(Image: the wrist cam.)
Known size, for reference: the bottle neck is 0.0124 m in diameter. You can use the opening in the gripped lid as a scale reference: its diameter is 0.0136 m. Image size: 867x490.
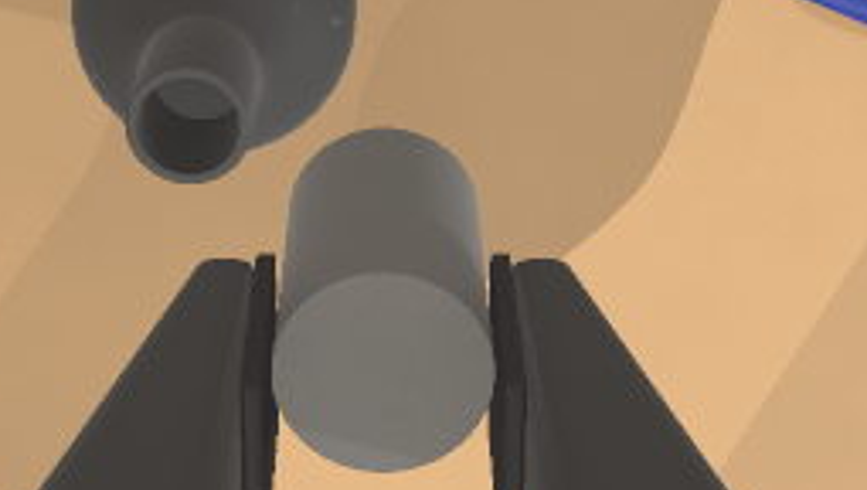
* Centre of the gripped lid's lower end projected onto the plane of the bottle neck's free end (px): (383, 138)
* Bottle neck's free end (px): (188, 126)
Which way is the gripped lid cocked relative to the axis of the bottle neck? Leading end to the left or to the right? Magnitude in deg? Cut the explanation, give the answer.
0°
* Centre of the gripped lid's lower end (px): (383, 215)
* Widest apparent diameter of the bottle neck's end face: 127 px
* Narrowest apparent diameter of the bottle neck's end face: 118 px
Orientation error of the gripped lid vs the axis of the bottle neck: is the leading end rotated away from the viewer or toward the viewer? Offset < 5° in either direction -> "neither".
neither
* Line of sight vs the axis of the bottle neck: 21°
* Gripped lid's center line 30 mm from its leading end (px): (383, 368)
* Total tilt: 0°
